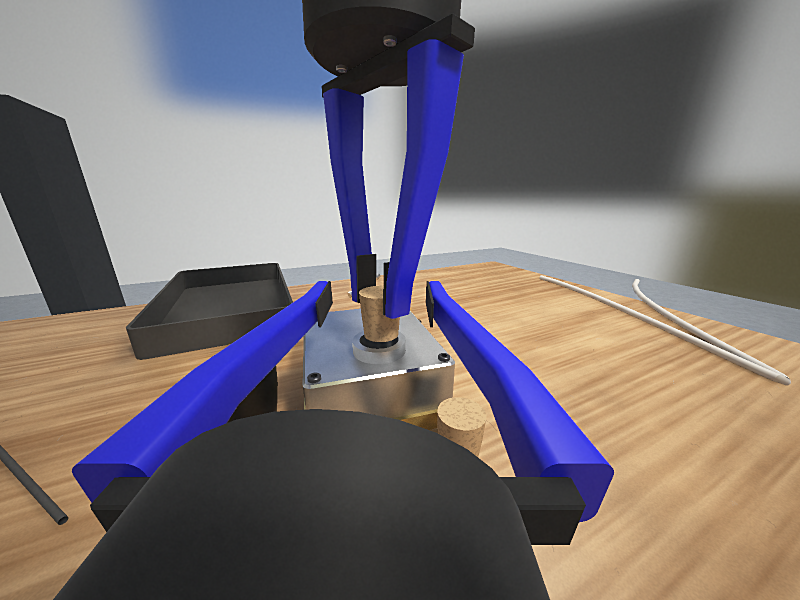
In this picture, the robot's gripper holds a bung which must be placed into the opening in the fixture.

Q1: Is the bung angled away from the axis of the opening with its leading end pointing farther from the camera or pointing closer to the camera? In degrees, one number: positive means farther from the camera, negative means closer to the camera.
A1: 0.0

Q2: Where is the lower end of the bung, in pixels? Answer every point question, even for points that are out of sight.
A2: x=381, y=334

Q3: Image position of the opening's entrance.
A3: x=379, y=339

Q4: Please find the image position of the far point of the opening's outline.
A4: x=379, y=330

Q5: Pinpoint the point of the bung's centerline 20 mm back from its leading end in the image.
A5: x=380, y=300

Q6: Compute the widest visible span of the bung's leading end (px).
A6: 34 px

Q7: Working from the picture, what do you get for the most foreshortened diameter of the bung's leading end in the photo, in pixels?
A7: 15 px

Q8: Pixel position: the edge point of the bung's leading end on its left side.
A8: x=364, y=334

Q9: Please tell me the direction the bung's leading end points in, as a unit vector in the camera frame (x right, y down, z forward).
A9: [0.00, 0.94, 0.33]

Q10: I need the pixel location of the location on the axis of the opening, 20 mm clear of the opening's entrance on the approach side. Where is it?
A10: x=378, y=305

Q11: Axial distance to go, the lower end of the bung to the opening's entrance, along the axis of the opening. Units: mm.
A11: 2 mm

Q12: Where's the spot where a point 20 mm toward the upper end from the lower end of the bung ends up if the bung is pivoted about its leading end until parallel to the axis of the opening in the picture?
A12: x=380, y=300

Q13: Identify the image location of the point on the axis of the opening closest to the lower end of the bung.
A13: x=379, y=335

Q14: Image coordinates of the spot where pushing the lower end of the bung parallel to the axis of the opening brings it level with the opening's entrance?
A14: x=381, y=338
